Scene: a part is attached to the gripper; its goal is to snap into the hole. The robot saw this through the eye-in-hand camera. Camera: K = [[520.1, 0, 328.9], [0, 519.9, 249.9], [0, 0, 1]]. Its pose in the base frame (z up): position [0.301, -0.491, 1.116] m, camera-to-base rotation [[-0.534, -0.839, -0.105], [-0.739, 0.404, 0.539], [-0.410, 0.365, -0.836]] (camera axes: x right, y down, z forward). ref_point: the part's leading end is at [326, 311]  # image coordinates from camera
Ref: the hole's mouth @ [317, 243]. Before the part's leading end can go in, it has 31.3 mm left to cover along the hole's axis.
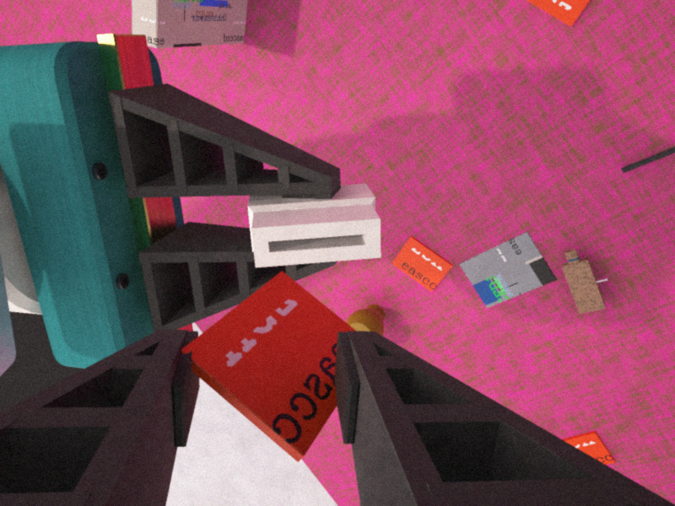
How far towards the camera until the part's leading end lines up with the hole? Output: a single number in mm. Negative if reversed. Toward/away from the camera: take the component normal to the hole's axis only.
2.9

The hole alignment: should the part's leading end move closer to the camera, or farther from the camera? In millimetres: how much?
Closer, 2.9 mm

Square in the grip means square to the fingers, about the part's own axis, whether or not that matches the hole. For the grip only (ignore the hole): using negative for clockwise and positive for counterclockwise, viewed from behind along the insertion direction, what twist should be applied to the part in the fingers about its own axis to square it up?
27°

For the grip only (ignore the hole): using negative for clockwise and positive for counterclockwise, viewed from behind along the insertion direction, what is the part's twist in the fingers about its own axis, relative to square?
-27°

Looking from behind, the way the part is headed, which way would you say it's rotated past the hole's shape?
Clockwise.

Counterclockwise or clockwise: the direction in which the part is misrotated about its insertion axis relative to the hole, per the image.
clockwise

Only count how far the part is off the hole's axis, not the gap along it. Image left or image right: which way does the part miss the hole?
Image left

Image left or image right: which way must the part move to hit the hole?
Image right

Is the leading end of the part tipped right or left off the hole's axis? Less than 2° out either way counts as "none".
Right

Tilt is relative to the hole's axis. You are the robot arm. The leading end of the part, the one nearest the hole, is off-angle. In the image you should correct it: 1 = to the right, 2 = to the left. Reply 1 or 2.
2

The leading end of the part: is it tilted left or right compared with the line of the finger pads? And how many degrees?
Right, 29°

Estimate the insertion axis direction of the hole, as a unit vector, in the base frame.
[0.25, 0.43, -0.87]

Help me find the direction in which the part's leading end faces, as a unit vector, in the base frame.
[-0.02, 0.02, -1.00]

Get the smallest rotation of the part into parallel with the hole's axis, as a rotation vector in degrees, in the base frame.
[25, -16, -1]

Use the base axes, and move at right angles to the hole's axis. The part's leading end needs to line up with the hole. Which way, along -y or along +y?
-y

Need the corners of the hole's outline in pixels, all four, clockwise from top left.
[268, 241], [365, 234], [365, 244], [269, 252]

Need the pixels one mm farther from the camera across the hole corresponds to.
3.7

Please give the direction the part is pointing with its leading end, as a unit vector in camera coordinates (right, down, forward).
[0.40, -0.34, 0.85]

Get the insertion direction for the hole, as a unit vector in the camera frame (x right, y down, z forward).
[-0.10, -0.35, 0.93]

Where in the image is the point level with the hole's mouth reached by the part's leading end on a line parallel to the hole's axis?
[315, 254]

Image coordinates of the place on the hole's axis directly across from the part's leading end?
[329, 297]
